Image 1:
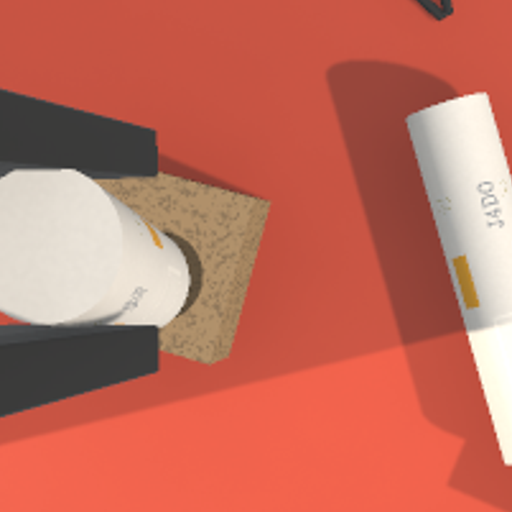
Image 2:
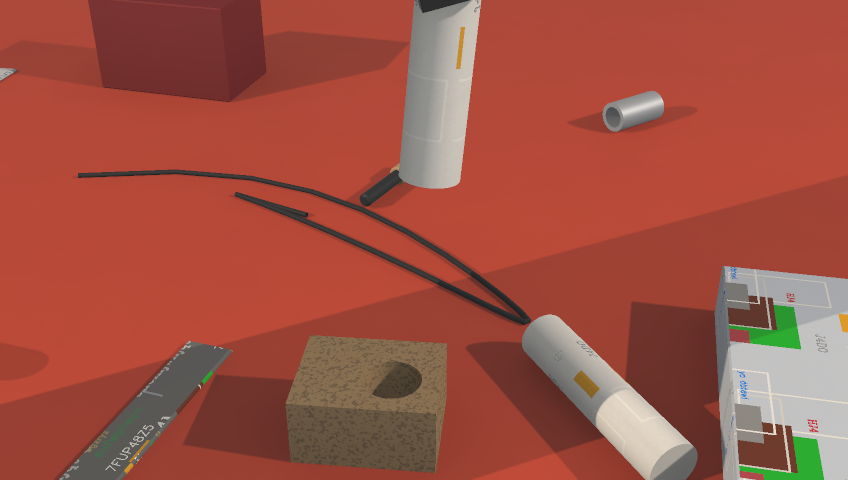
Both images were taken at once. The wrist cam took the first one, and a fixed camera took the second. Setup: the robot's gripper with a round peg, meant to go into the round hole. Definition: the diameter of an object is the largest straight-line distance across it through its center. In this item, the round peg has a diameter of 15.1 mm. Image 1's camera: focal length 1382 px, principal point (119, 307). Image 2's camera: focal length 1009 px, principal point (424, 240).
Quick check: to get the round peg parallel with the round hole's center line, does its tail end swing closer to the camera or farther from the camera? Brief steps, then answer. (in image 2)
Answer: If it were straight, the round peg would be seen about 64° from end-on
It's seen about 69° from end-on
Its tail end leans 69 - 64 = 5° farther from the camera, so its tip points closer to the camera
So: closer

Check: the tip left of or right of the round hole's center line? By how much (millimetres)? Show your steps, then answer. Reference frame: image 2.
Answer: Tip at (429, 177), round hole at (391, 379)
Gap along the axis ≈ 60.2 mm
Pushed straight in, it lands at (429, 374)
Its miss has a component of 37.9 px right
Scale that way ≈ 3.66 px/mm
Offset = 37.9 / 3.66 = 10.4 mm
So: 10.4 mm right

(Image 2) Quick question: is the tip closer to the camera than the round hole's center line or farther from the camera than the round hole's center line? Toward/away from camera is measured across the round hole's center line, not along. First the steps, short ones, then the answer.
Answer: Image 2: tip at (429, 177), round hole at (391, 379)
Image 1: tip at (136, 280), round hole at (159, 275)
Let g be the gap along the axis, d the offset away from image 2's camera, and s the offset to the right in image 2
s ≈ 10.4 mm
In image 2 it looks 48.8 mm out along the axis: 0.79 g + 0.61 d - 0.01 s = 48.8
In image 1 it looks 0.3 mm across the axis (down is positive): -0.98 d + 0.22 s = 0.3
Solving: g = 60.3 mm, d = 2.0 mm
So: farther

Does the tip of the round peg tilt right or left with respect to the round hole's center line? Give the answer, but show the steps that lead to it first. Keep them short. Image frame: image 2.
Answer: Tip at (429, 177)
30 mm back along its center line: (441, 56)
If it were straight, that would be at (429, 59)
The difference has a component of 13.0 px right
At about 4.32 px/mm, that's 13.0 / 4.32 = 3.0 mm
Its tail end leans asin(3.0 / 30) = 6° that way, so its tip points left
So: left
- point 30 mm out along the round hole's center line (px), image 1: (118, 279)
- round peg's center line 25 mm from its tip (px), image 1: (109, 269)
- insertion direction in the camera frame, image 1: [0.25, -0.04, 0.97]
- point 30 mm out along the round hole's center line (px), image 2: (389, 286)
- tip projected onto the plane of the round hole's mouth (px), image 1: (215, 272)

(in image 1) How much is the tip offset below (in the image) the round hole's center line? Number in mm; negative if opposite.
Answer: -0.6
